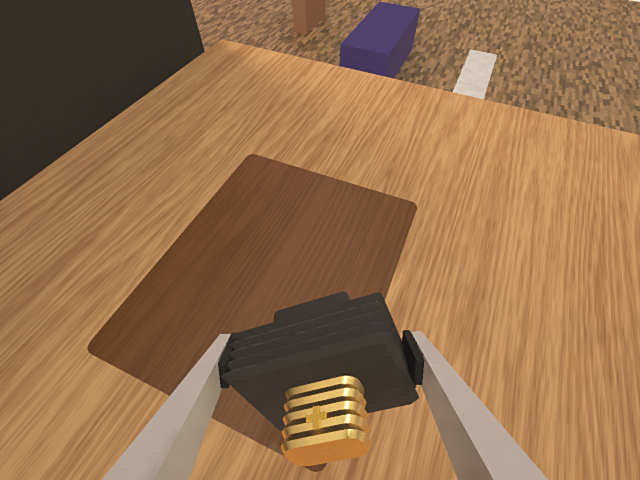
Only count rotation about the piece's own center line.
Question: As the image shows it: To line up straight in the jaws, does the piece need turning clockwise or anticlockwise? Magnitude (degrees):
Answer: Clockwise, 22°
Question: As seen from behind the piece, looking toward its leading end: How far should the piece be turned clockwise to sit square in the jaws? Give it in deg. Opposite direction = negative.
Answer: 22
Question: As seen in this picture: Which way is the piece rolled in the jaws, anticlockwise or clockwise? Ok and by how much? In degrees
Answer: Anticlockwise, 22°
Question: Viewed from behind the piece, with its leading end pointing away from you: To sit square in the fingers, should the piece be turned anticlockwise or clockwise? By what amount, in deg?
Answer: Clockwise, 22°
